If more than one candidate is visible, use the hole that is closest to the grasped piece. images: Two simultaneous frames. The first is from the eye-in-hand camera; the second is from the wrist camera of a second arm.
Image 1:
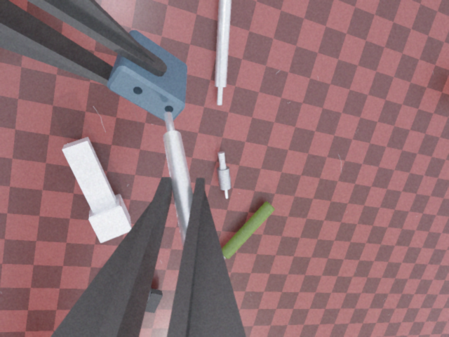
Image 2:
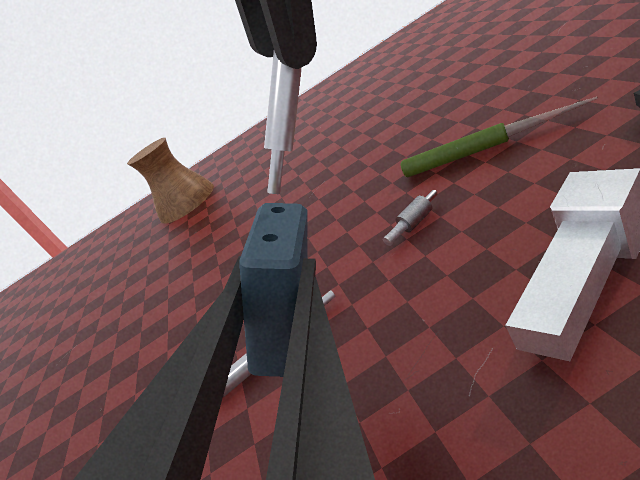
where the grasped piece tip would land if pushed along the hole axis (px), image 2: [274, 210]
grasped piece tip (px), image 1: [167, 114]
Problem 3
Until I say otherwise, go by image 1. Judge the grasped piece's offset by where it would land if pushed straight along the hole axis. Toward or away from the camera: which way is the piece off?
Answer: Toward the camera
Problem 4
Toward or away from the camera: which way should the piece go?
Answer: Away from the camera
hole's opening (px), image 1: [168, 109]
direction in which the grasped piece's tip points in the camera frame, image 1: [-0.23, -0.86, 0.46]
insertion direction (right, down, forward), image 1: [-0.04, -0.71, 0.70]
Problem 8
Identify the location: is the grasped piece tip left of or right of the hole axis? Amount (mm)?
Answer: 0.3 mm left
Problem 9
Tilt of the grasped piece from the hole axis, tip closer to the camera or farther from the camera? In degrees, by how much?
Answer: 14° closer
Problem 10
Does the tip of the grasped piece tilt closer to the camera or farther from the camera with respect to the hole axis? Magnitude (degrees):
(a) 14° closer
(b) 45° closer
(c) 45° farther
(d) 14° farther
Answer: a
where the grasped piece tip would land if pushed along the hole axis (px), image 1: [168, 107]
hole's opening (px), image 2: [277, 209]
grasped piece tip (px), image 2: [273, 193]
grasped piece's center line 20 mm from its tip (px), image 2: [279, 133]
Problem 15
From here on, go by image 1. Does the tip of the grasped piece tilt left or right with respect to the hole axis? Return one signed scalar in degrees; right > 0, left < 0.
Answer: -14
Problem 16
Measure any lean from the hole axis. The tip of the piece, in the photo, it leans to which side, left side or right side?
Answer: left
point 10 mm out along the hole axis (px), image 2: [277, 183]
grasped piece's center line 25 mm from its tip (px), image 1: [175, 152]
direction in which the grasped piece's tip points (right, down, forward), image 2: [-0.12, 0.97, 0.19]
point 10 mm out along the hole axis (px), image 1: [167, 119]
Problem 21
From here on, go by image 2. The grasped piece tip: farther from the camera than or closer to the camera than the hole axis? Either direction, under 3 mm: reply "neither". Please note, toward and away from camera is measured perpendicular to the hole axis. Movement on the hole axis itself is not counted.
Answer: neither
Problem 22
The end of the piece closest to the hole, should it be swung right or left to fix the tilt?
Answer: It should be swung right.
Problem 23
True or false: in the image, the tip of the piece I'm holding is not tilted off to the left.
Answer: False
